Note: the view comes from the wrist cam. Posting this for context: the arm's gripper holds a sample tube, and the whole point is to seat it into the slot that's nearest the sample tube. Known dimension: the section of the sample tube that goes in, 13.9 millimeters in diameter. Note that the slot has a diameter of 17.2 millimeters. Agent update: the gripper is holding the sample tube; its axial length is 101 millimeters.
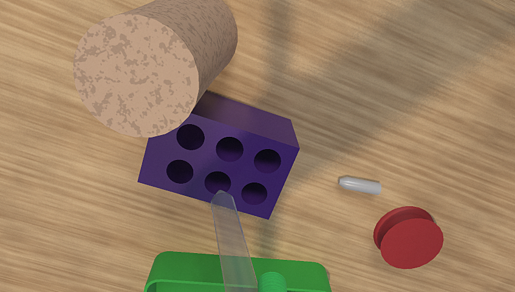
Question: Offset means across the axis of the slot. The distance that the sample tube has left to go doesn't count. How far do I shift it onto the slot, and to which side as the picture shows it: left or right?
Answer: 2 mm to the left
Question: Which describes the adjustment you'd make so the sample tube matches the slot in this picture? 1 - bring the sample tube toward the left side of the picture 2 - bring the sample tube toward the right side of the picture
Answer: 1
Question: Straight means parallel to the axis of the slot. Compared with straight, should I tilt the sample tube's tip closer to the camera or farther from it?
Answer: Closer to the camera.
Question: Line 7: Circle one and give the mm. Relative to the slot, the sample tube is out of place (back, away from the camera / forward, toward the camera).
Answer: Back, away from the camera, 1 mm
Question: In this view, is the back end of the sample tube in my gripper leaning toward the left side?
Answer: No
